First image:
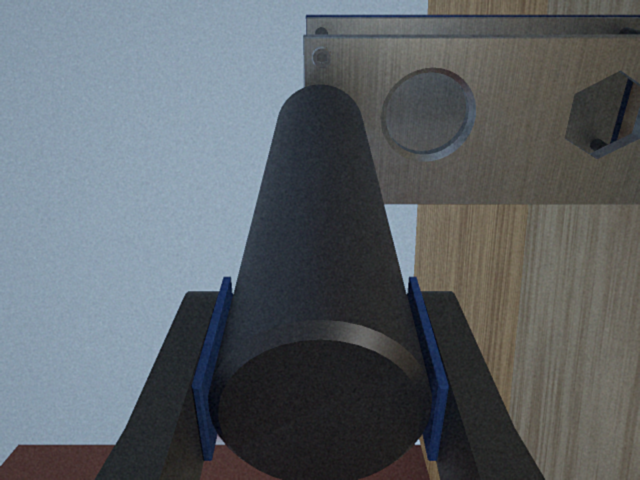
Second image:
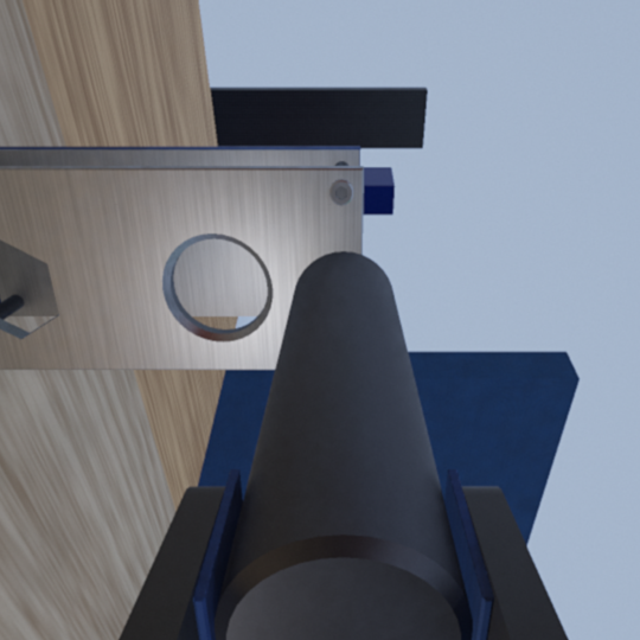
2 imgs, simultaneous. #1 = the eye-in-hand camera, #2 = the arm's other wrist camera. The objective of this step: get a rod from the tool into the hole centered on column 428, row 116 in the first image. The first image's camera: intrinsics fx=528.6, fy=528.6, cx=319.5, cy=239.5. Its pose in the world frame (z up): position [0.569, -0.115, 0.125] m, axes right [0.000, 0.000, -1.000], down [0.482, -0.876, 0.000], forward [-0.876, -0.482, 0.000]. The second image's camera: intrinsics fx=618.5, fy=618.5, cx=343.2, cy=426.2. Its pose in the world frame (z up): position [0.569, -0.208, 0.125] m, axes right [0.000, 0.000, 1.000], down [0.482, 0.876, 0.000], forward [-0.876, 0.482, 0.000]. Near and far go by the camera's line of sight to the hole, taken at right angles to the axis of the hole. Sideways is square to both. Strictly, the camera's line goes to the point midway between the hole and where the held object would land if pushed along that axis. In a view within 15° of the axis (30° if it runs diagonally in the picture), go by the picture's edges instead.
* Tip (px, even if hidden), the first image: (320, 127)
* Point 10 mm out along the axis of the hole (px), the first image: (434, 126)
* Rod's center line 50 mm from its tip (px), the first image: (320, 196)
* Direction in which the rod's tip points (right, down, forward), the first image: [0.00, -0.48, 0.88]
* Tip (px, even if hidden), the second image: (343, 300)
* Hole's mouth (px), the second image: (217, 290)
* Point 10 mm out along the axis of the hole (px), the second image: (210, 301)
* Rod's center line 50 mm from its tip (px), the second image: (343, 384)
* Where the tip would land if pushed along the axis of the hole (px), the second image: (343, 289)
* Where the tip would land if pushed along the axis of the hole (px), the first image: (320, 117)

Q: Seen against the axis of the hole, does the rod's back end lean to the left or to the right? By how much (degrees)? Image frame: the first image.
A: 0°

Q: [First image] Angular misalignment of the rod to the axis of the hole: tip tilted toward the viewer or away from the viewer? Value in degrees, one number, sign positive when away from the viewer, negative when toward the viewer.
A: 0

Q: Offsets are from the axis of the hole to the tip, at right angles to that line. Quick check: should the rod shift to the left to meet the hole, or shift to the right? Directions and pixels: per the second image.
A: It should shift to the left.

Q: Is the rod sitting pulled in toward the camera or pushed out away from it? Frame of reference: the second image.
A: Pulled in toward the camera, 11 mm.

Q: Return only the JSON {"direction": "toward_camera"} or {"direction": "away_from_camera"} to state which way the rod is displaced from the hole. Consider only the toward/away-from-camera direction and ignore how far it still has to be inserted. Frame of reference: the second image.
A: {"direction": "toward_camera"}
